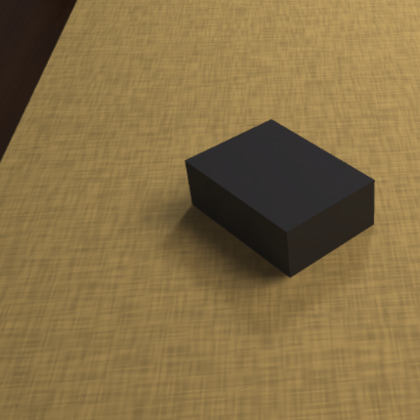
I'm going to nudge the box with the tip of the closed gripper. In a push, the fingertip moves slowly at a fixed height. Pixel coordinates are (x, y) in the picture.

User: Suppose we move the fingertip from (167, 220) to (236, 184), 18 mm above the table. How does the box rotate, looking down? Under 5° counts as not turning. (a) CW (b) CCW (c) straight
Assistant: a

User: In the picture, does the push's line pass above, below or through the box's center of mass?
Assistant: Above it

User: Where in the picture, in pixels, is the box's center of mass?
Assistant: (280, 192)

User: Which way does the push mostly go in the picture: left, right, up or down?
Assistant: right
